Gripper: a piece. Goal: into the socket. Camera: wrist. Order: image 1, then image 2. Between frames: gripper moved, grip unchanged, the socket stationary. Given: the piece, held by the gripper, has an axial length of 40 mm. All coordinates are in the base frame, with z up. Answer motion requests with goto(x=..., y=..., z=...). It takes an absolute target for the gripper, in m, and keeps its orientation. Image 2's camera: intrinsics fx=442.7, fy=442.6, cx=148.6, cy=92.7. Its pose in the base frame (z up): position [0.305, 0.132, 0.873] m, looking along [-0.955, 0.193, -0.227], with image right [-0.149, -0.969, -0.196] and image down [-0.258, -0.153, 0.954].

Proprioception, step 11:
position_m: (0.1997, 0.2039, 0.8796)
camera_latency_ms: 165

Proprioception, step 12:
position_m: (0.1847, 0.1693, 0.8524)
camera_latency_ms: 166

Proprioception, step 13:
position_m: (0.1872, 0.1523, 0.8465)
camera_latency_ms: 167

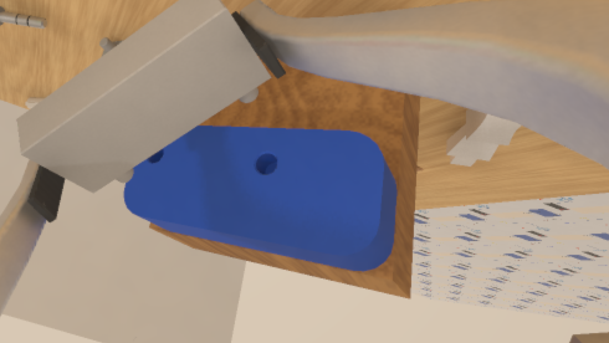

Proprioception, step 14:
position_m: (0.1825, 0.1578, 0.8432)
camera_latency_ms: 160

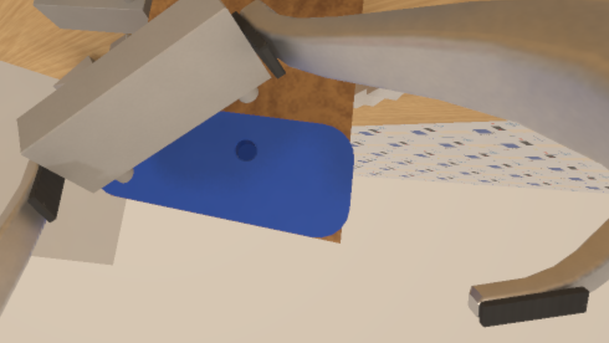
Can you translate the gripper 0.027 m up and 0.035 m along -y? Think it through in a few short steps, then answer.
Now at (0.1825, 0.1578, 0.8432)
Move by (0.0000, -0.0350, 0.0270)
x: 0.1825 + 0.0000 = 0.1825
y: 0.1578 - 0.0350 = 0.1228
z: 0.8432 + 0.0270 = 0.8702
Answer: goto(x=0.1825, y=0.1228, z=0.8702)

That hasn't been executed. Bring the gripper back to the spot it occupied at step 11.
goto(x=0.1997, y=0.2039, z=0.8796)
